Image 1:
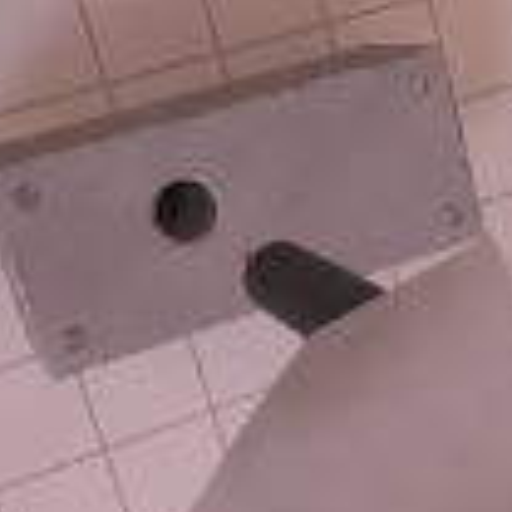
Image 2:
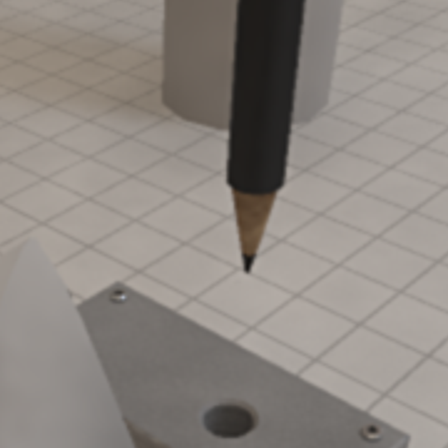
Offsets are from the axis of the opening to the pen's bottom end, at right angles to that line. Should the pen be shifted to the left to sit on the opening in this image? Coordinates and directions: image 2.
Yes

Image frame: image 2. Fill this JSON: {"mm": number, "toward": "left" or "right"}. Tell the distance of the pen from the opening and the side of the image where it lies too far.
{"mm": 1.1, "toward": "right"}

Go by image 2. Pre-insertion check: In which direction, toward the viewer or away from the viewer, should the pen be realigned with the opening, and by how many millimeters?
Toward the viewer, 2.8 mm

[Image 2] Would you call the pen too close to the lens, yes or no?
No
